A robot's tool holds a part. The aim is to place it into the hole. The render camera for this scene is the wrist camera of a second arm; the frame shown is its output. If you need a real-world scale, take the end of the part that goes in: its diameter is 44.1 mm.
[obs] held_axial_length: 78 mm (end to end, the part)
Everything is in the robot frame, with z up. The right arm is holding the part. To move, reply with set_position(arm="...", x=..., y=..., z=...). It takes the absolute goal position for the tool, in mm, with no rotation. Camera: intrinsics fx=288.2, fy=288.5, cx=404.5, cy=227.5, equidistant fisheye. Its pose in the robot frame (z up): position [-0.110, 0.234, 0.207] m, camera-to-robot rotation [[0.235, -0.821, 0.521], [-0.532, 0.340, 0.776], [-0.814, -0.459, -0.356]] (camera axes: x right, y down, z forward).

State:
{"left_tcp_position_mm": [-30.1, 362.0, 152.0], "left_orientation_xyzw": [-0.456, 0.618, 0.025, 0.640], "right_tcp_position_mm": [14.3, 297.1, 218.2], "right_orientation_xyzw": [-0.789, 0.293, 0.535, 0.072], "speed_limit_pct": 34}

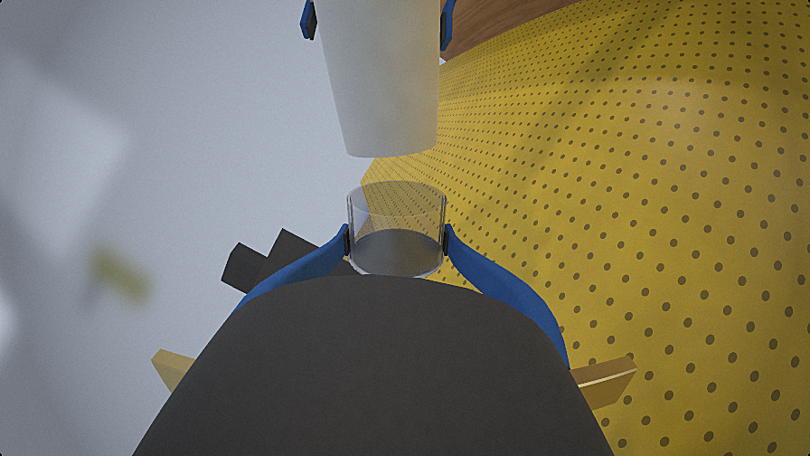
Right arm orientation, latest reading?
[-0.789, 0.293, 0.535, 0.072]
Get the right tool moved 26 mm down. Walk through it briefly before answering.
Now at [14.3, 297.1, 218.2]
Move by [0.0, 0.0, -26.0]
x: 14.3 + 0.0 = 14.3
y: 297.1 + 0.0 = 297.1
z: 218.2 - 26.0 = 192.2
So: set_position(arm="right", x=14.3, y=297.1, z=192.2)
